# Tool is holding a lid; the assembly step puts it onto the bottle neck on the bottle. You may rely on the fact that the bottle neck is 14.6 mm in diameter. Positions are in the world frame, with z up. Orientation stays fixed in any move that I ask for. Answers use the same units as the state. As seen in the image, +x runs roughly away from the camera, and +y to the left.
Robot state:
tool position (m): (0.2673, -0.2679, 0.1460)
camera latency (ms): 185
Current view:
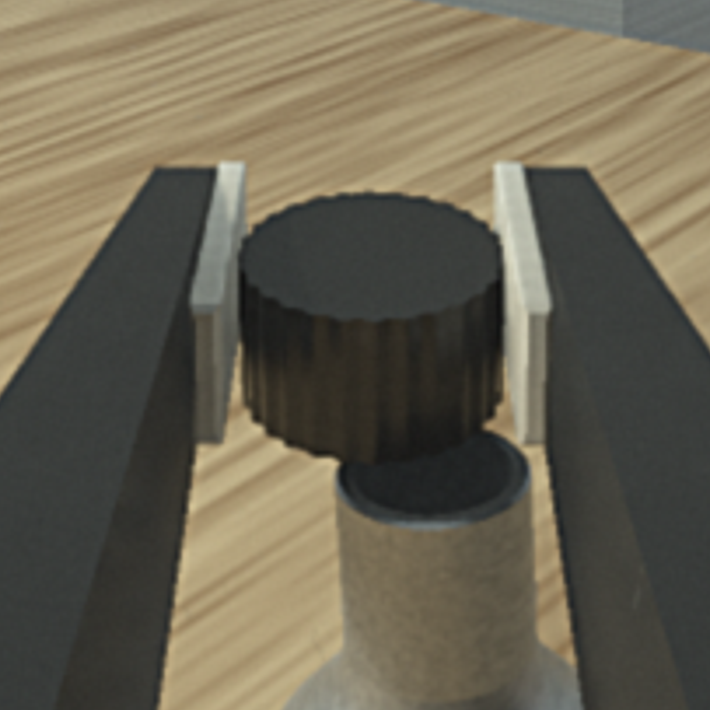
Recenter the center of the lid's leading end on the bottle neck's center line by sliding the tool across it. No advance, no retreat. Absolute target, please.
(0.2584, -0.2720, 0.1460)
